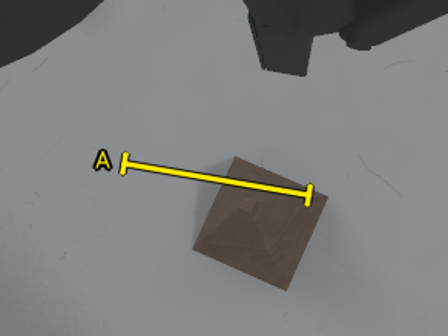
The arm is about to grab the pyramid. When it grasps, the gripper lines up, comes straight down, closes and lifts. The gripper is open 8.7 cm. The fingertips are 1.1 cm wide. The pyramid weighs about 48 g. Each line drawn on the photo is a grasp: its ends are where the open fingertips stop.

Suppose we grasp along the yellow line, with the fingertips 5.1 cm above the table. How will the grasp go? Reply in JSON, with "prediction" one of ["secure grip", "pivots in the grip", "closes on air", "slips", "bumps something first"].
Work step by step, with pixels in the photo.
Open fingertips: (124, 163) and (308, 195)
Way in: clear.
The fingers overlap it by 1.6 cm from their tips.
Width at the pads: 2.0 cm
Once gripped, the pads press on it about 20° from head-on.
Weight: about 48 g
Center of mass: (257, 218), 0.8 cm horizontally from the middle of where it's gripped
The pads can hold that.
Answer: {"prediction": "secure grip"}
